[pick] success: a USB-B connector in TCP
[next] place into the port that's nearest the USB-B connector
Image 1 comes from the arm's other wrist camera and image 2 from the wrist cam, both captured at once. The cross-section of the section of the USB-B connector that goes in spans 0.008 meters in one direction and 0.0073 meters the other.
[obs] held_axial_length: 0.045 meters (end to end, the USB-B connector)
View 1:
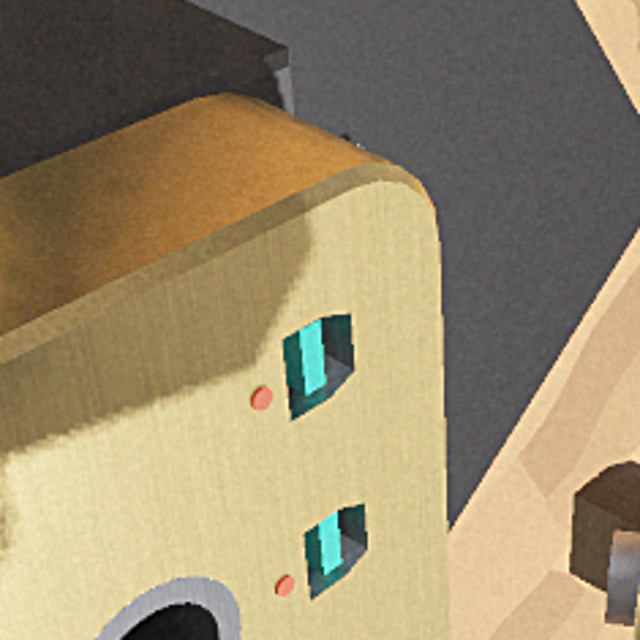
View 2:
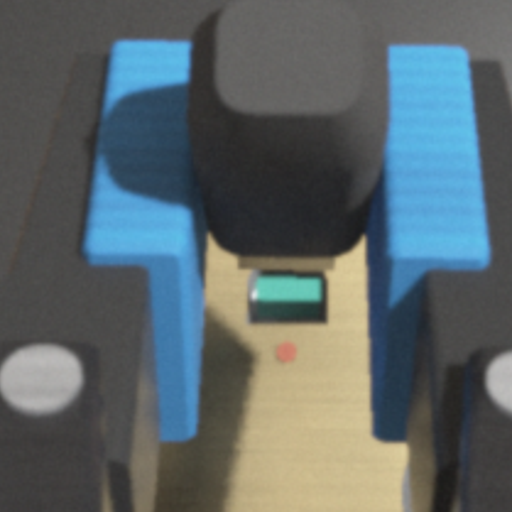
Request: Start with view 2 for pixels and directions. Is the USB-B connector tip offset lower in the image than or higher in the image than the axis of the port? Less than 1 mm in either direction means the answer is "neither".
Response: neither

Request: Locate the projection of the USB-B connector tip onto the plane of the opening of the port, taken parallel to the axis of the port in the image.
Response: (287,287)

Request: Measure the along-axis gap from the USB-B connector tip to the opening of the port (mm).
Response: 28.2

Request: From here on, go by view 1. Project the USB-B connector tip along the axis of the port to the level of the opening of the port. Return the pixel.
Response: (320,361)

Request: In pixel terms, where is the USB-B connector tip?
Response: (598,509)

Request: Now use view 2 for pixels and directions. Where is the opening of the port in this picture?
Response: (287,287)

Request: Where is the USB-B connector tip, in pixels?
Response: (286,227)

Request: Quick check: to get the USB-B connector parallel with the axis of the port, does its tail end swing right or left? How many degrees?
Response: 0.4° left

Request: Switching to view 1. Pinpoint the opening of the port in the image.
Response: (320,361)

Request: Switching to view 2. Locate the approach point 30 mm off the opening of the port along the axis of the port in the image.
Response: (286,223)

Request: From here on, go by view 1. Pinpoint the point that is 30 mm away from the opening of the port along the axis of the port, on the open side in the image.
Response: (617,519)
